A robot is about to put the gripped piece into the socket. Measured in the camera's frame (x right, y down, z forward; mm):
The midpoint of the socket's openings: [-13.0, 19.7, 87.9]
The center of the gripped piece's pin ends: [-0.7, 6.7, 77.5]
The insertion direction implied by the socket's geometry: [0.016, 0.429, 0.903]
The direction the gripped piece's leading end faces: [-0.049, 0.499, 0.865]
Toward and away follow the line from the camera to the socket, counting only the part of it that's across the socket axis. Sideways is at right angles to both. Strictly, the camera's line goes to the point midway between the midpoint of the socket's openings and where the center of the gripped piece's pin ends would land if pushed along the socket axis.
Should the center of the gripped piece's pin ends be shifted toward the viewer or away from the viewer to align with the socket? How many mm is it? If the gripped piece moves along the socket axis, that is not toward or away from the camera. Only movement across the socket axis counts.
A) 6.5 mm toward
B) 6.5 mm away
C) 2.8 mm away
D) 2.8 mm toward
D
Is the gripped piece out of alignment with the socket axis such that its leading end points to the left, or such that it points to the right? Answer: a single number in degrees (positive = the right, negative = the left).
-5
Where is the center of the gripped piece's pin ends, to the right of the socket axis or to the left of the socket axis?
Right
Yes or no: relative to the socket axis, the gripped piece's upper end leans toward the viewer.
No
